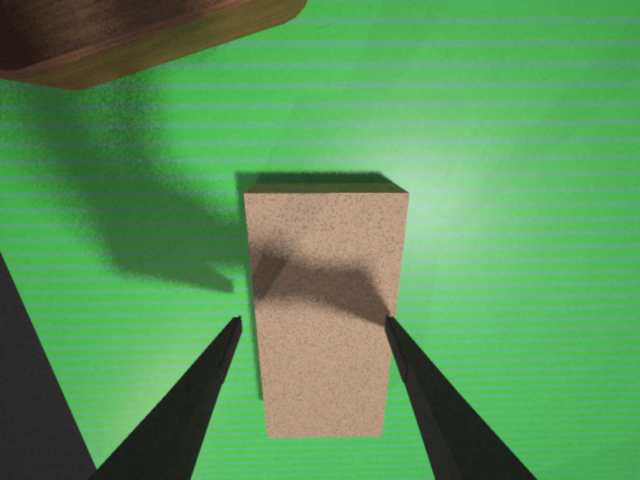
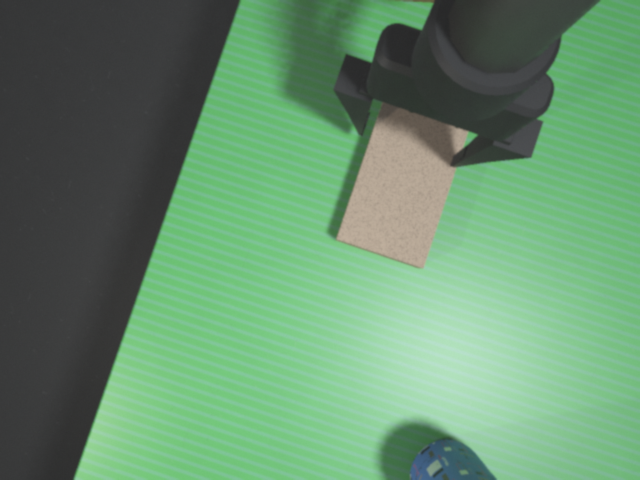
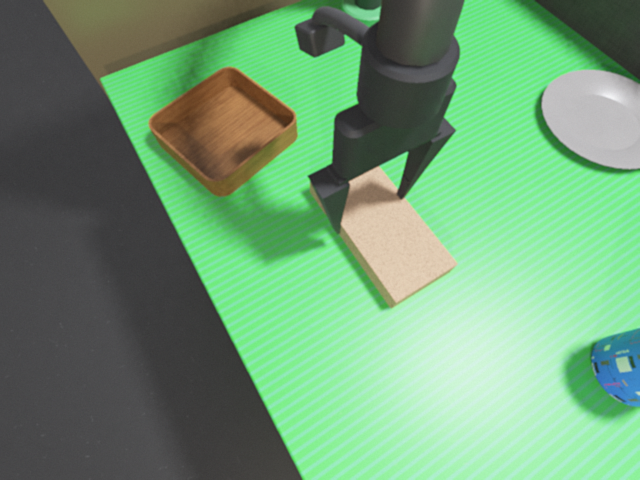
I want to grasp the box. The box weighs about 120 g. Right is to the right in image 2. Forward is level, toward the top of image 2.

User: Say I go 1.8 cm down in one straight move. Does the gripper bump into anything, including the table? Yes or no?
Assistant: Yes
